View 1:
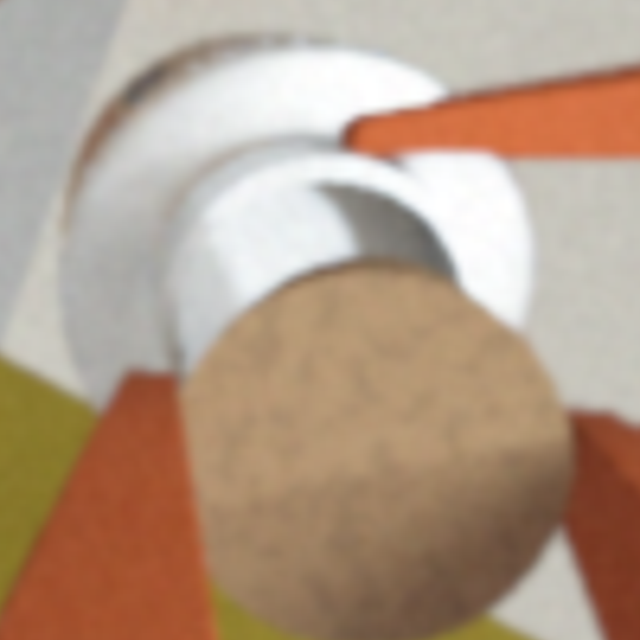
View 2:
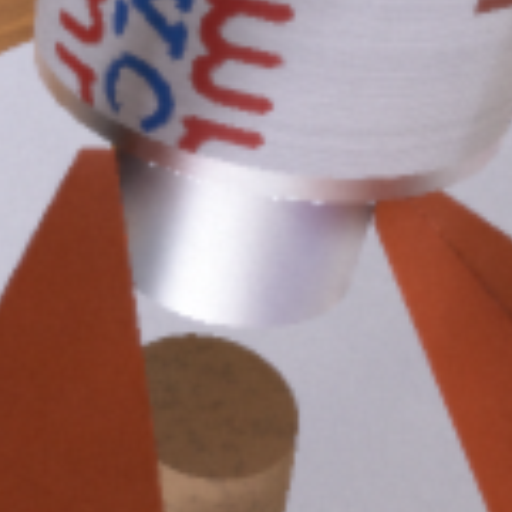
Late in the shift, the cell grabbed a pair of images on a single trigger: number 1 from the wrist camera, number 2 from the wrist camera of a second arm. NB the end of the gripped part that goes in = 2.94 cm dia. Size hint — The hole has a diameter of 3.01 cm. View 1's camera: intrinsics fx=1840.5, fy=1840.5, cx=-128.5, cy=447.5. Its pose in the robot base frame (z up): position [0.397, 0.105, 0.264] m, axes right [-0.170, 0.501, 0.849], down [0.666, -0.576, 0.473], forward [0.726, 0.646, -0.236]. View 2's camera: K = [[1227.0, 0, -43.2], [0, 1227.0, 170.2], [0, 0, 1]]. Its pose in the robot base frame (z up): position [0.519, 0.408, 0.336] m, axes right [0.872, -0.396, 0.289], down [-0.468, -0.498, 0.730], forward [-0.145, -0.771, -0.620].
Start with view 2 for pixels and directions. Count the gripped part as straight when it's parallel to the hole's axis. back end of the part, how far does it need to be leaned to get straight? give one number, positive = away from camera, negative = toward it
-8°
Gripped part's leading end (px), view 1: (362, 400)
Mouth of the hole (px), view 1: (322, 320)
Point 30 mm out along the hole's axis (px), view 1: (364, 377)
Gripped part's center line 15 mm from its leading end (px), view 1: (363, 441)
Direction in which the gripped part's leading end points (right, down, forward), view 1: [0.24, -0.25, 0.94]
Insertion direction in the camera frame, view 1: [0.11, -0.24, 0.97]
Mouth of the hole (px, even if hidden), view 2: (224, 244)
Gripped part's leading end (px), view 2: (206, 402)
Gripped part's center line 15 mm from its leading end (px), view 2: (190, 464)
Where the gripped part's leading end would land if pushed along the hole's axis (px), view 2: (243, 247)
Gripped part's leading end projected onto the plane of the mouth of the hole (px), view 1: (322, 343)
